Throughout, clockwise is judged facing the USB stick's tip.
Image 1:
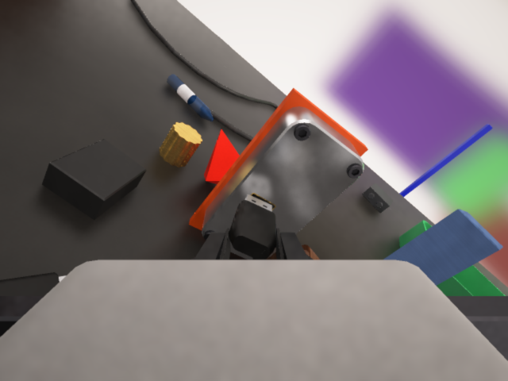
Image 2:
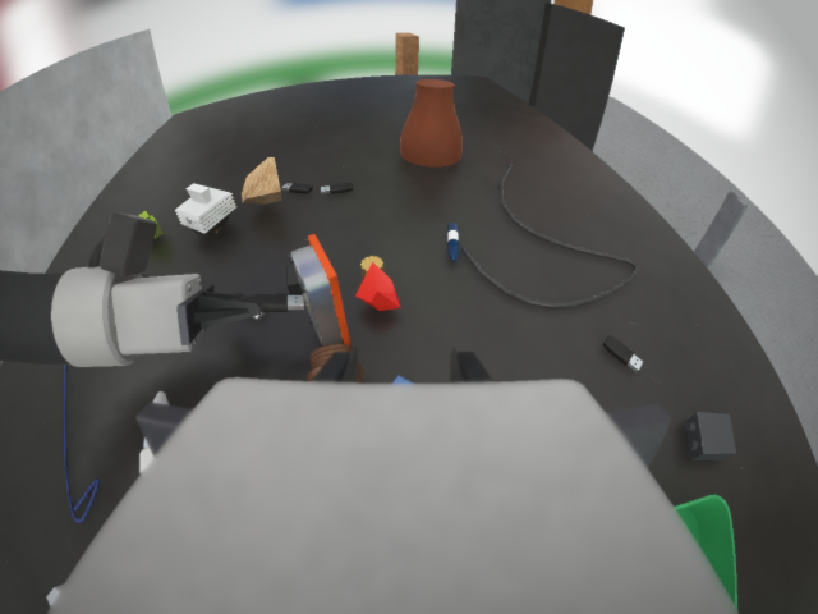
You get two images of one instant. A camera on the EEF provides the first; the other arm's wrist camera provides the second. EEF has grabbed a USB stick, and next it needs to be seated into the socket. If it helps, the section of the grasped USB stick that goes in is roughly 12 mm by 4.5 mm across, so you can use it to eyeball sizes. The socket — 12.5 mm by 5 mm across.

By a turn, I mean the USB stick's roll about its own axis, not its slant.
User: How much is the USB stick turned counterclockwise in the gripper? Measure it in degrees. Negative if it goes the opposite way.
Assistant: 25
